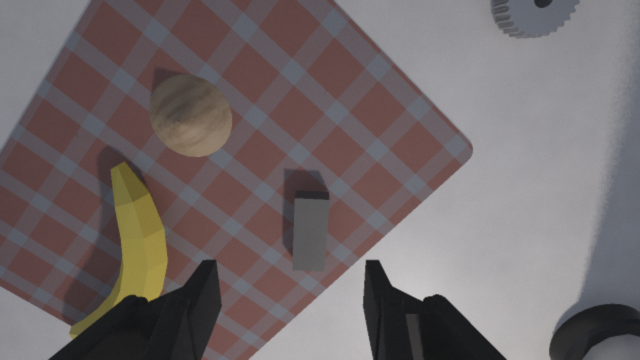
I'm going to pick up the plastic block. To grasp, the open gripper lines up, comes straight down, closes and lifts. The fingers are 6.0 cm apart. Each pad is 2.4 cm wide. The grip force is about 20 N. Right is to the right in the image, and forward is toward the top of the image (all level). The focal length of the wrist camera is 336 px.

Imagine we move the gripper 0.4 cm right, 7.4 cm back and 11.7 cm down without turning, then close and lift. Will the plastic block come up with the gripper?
Yes

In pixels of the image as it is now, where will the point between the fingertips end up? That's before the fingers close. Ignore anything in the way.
(308, 266)

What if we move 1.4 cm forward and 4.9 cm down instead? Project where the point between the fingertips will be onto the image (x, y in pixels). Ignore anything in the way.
(297, 203)

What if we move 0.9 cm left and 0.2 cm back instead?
(270, 288)
